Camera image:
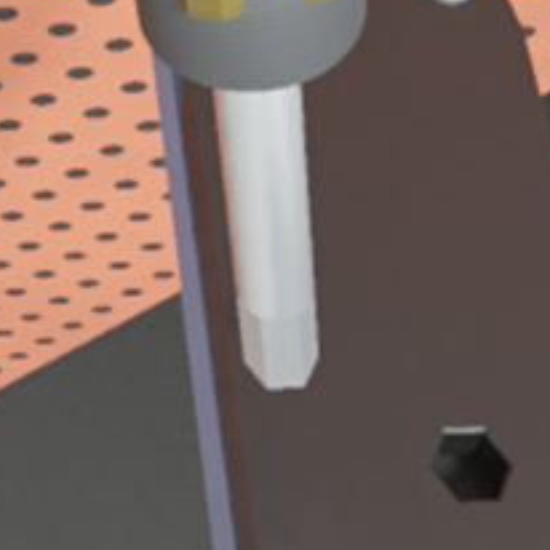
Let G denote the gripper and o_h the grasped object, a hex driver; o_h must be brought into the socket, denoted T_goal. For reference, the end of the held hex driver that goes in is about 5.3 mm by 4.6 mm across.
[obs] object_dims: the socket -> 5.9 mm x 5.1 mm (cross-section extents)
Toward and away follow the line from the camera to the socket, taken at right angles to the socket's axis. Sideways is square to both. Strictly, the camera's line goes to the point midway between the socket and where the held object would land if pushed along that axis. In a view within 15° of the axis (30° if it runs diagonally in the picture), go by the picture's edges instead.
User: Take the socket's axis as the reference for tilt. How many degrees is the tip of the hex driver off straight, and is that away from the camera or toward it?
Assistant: 7°, toward the camera
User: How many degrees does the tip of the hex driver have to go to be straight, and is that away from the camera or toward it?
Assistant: 7°, away from the camera
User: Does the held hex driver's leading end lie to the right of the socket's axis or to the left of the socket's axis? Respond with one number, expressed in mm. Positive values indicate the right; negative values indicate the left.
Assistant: -15.0
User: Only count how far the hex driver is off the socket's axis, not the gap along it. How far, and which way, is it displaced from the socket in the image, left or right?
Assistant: 15.0 mm left
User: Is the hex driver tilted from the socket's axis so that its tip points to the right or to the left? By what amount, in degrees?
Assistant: 11° right
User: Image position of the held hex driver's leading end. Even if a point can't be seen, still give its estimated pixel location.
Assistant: (281, 361)
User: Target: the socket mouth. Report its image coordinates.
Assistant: (471, 464)
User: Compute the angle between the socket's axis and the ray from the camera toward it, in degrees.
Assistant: 20
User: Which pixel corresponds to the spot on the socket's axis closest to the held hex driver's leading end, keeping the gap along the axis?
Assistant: (500, 416)
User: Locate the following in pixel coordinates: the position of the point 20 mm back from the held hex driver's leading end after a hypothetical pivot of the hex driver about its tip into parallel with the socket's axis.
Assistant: (308, 258)
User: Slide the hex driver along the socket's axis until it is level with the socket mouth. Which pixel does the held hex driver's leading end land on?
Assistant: (268, 412)
